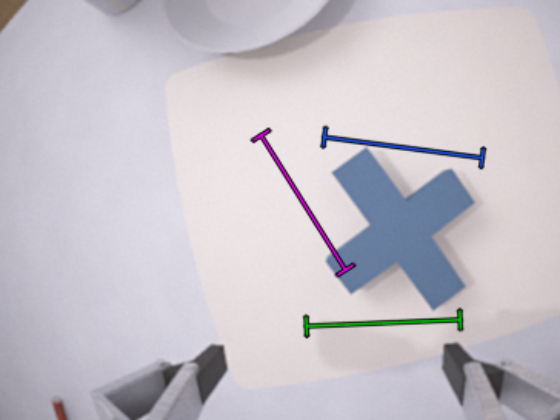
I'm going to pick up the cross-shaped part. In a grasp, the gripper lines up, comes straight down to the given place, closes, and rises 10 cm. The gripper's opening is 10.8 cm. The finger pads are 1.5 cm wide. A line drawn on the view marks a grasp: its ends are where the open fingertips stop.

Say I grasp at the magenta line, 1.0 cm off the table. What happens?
A finger hits the cross-shaped part on the way in.
